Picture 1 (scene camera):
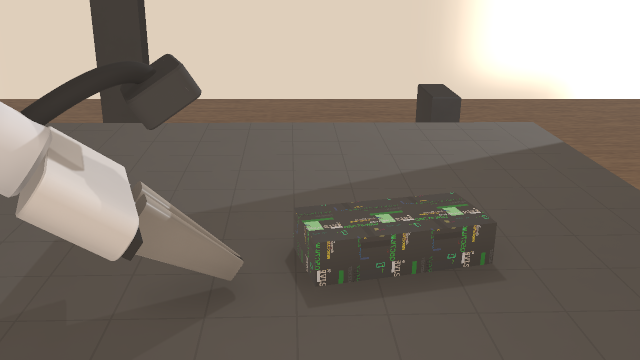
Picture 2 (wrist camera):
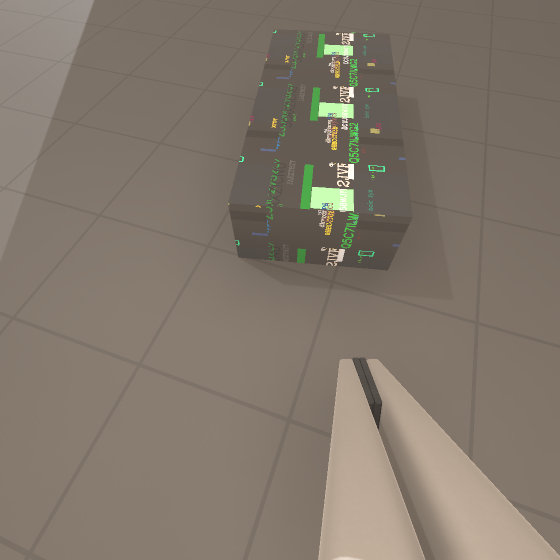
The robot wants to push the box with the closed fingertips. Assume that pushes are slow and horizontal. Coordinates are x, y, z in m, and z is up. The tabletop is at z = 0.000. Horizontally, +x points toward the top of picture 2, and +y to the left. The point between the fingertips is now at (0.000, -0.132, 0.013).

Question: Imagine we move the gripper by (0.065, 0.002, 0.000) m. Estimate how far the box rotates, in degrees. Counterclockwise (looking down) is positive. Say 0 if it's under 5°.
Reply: 0

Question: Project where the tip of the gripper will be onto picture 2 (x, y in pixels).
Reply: (334, 227)

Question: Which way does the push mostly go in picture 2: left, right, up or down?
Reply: up

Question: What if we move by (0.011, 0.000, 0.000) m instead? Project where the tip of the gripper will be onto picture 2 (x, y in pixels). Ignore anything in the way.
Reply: (353, 347)

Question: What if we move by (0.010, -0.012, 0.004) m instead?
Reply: (390, 345)

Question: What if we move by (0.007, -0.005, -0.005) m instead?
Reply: (365, 361)
